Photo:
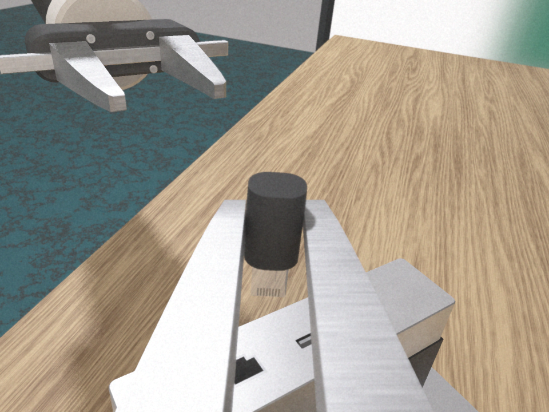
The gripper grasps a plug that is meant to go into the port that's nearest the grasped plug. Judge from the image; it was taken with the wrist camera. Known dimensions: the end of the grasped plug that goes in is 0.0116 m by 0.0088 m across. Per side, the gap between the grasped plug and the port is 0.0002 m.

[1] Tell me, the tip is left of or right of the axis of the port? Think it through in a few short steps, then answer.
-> Tip at [268, 289], port at [244, 370]
Gap along the axis ≈ 36.2 mm
Pushed straight in, it lands at [260, 358]
Its miss has a component of 14.8 px right
Scale that way ≈ 2.64 px/mm
Offset = 14.8 / 2.64 = 5.6 mm
Answer: Right
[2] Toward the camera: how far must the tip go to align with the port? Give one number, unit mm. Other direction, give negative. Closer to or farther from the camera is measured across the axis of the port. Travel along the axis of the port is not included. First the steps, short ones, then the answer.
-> Tip at [268, 289], port at [244, 370]
Gap along the axis ≈ 36.2 mm
Pushed straight in, it lands at [260, 358]
Its miss has a component of 13.2 px away from the camera
Scale that way ≈ 2.24 px/mm
Offset = 13.2 / 2.24 = 5.9 mm
Answer: +5.9
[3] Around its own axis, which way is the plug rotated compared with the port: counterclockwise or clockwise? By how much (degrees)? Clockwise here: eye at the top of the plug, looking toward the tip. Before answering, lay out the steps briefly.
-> Across its tip, its midline runs from [250, 288] to [285, 290]
Matched to the port, that would run from [253, 295] to [282, 284]
So it's rolled about 33° clockwise
Answer: Clockwise, 33°
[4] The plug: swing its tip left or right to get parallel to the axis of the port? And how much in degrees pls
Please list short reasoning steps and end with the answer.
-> Tip at [268, 289]
30 mm back along its center line: [274, 219]
If it were straight, that would be at [275, 217]
The difference has a component of 0.9 px left
At about 3.31 px/mm, that's 0.9 / 3.31 = 0.3 mm
Its top leans asin(0.3 / 30) = 1° that way, so its tip points right
Answer: Left, 1°
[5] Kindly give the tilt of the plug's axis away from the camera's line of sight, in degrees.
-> 45°
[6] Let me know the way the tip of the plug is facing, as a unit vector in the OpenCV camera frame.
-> [-0.07, 0.82, 0.57]
